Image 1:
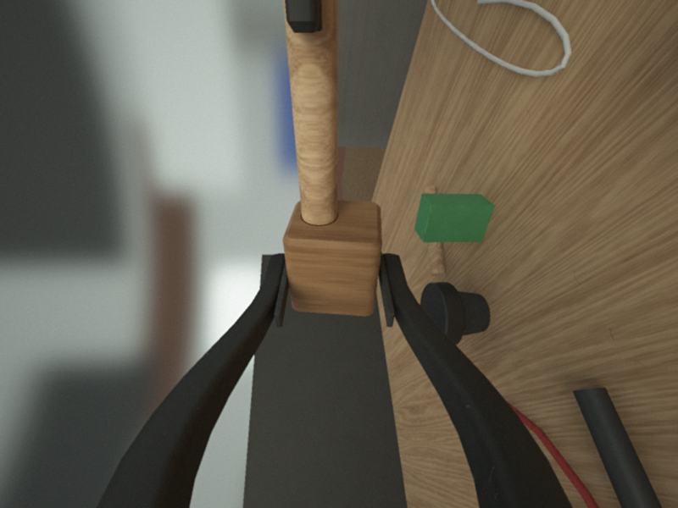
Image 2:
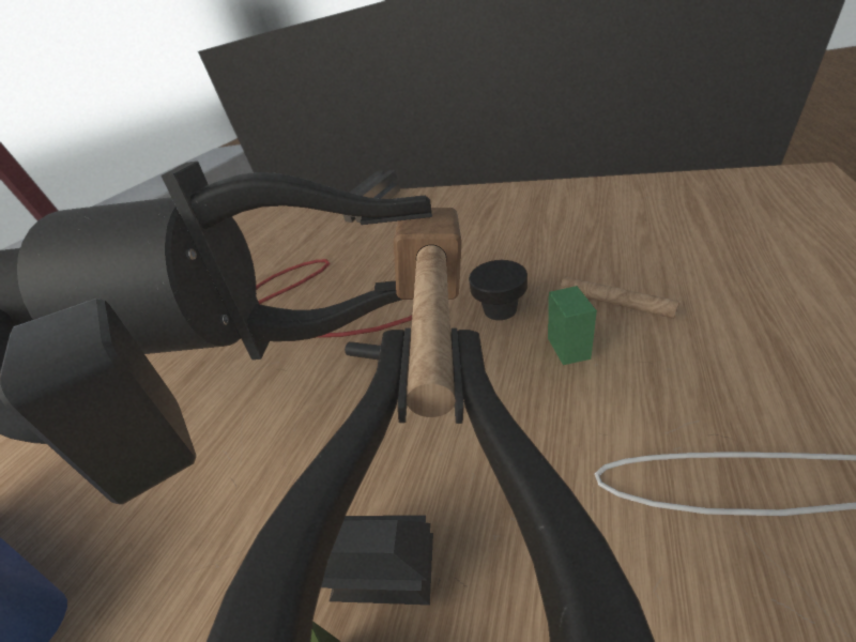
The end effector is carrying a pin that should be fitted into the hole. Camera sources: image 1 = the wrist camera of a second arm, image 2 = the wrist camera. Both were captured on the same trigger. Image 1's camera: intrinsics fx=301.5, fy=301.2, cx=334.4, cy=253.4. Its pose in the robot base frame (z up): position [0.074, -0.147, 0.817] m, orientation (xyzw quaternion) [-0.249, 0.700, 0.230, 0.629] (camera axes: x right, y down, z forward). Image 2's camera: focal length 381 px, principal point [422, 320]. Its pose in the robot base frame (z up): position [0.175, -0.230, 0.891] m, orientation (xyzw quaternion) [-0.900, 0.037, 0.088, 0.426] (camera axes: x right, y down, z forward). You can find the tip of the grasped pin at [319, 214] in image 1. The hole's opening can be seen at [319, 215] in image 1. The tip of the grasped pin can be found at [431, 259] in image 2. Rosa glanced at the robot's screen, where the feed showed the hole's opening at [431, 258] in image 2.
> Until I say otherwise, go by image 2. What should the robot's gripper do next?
It's lined up and straight, so guide it straight in.
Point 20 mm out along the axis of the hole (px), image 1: [317, 158]
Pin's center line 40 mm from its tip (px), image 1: [314, 83]
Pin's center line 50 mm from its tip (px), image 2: [430, 331]
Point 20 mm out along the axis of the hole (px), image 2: [431, 283]
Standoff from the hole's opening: 0 mm
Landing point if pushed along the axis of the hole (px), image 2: [431, 258]
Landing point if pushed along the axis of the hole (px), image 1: [319, 215]
